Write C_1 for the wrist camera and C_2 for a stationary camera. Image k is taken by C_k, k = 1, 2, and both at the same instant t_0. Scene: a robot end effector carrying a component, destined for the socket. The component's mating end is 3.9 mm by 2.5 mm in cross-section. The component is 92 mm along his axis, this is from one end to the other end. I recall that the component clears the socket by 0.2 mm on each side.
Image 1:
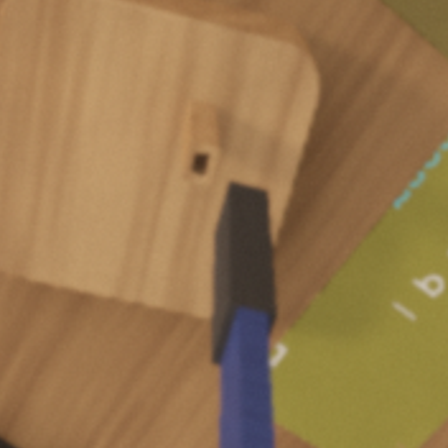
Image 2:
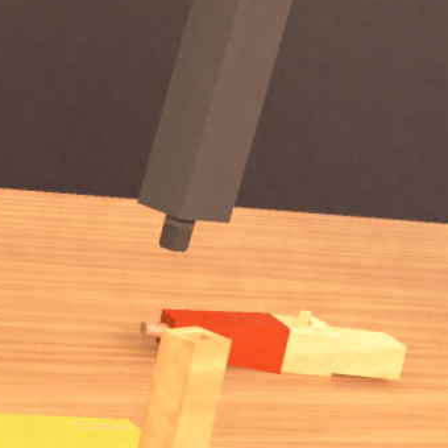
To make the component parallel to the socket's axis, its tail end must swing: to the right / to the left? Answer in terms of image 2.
left
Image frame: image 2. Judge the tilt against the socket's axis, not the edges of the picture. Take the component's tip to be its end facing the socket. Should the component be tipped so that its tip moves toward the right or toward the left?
Its tip should move toward the right.
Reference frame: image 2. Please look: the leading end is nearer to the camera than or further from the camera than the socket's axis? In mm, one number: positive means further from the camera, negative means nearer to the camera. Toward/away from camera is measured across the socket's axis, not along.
+6.2
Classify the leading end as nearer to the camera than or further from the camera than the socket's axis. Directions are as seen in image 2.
further
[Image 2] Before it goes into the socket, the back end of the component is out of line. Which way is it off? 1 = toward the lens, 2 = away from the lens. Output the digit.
2
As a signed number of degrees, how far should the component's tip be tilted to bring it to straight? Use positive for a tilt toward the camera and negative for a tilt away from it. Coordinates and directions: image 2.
-3°
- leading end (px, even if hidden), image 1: (240, 200)
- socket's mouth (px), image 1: (200, 164)
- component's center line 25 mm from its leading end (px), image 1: (241, 265)
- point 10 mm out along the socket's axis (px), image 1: (201, 182)
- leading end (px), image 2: (173, 249)
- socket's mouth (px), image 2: (197, 335)
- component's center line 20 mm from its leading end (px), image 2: (214, 99)
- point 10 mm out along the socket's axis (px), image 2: (213, 259)
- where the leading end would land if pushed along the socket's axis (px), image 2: (159, 315)
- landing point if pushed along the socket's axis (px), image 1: (238, 183)
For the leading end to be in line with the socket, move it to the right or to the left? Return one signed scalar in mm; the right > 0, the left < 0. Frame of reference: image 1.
-6.7
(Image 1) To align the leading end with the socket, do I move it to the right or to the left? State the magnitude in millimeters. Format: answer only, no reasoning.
6.7 mm left
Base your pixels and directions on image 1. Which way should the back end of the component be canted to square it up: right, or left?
It should be canted right.
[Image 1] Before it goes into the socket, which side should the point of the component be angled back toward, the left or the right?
It should be angled back toward the left.
